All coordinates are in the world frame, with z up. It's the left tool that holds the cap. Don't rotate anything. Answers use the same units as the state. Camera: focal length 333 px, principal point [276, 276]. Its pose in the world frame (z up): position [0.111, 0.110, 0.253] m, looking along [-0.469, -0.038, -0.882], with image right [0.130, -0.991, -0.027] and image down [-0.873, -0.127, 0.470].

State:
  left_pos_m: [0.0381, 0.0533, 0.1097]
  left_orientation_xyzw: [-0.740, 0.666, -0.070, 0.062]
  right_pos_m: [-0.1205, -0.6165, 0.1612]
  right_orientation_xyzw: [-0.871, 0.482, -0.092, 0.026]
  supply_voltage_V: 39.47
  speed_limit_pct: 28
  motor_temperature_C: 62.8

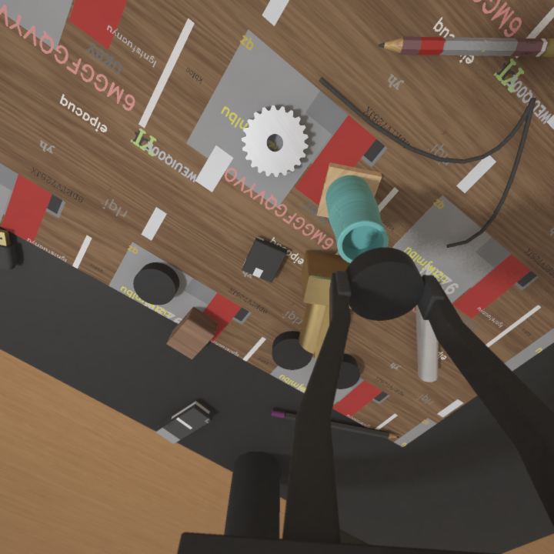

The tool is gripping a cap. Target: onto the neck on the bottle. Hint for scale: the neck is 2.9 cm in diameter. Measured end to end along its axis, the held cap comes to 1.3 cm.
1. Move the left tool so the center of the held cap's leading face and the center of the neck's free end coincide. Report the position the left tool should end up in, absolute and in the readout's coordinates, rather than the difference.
[0.0423, 0.0563, 0.0778]
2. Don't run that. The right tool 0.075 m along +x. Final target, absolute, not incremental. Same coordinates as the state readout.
[-0.0455, -0.6165, 0.1612]
